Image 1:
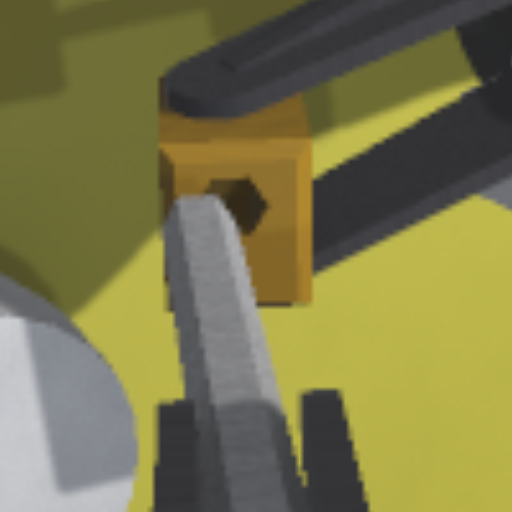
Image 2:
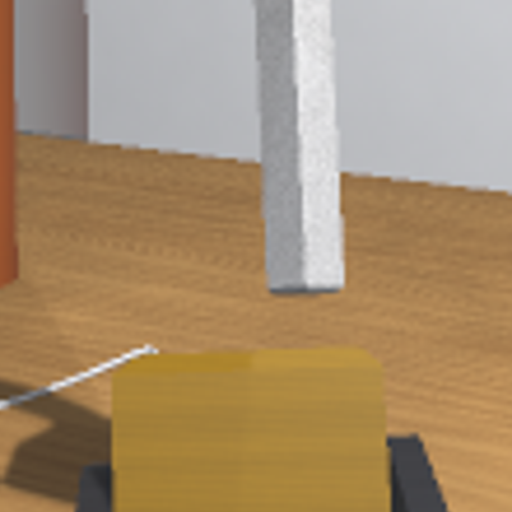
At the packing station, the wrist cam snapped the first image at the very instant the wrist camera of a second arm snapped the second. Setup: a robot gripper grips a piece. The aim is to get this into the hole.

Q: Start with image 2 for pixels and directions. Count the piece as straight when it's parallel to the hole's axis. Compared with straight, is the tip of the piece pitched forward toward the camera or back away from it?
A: The tip is pitched back away from the camera.

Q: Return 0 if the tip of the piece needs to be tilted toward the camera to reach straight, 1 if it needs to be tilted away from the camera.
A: 0

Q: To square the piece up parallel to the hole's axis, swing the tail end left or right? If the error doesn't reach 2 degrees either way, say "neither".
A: neither

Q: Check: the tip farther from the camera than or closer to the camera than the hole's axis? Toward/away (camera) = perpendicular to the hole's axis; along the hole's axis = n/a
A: farther

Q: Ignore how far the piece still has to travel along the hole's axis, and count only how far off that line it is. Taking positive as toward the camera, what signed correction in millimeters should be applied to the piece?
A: +3.8 mm

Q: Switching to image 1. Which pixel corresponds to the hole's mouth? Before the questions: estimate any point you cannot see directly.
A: (231, 207)

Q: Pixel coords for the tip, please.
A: (197, 223)

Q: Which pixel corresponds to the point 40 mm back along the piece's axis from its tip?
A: (246, 462)

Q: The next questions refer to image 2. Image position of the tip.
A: (305, 293)

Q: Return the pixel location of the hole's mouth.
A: (291, 356)

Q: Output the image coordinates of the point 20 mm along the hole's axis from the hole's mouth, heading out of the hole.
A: (282, 133)

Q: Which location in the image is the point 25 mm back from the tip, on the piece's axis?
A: (292, 25)

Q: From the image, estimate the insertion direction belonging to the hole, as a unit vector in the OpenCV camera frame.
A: [0.04, 0.98, -0.20]

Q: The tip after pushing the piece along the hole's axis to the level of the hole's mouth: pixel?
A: (308, 358)

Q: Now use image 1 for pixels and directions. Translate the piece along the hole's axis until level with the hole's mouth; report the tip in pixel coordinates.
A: (196, 198)

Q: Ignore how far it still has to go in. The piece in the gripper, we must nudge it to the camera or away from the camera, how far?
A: Away from the camera, 1.5 mm.

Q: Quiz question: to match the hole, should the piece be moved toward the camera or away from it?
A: Away from it
